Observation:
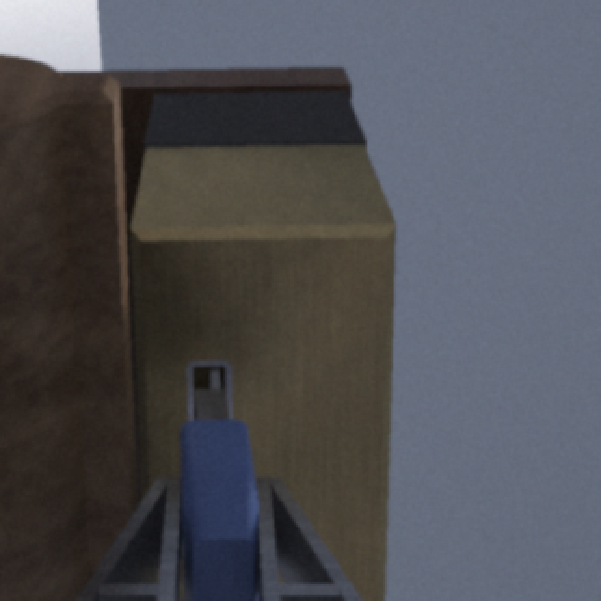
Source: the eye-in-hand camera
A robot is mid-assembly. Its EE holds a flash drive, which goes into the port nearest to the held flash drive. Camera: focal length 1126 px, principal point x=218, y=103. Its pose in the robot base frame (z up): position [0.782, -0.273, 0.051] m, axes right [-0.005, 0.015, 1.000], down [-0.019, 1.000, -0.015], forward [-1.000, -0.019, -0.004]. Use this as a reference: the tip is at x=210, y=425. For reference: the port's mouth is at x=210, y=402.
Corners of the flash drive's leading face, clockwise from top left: x=194, y=388, x=226, y=387, x=226, y=461, x=195, y=462
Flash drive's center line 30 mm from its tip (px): x=221, y=563
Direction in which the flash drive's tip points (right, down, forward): [-0.05, -0.27, 0.96]
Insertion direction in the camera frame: [0.00, -0.27, 0.96]
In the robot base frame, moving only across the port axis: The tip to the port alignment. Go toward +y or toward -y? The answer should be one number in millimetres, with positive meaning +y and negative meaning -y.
2.8
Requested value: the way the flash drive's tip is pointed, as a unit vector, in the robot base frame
[-0.96, -0.29, -0.05]
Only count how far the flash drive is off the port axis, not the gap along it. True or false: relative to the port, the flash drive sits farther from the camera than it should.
False
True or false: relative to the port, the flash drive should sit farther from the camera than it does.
True
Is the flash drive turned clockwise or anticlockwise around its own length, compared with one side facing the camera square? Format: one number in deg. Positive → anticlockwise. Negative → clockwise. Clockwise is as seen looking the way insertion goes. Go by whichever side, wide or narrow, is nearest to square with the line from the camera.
-4
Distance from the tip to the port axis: 2.9 mm
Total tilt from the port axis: 3 degrees
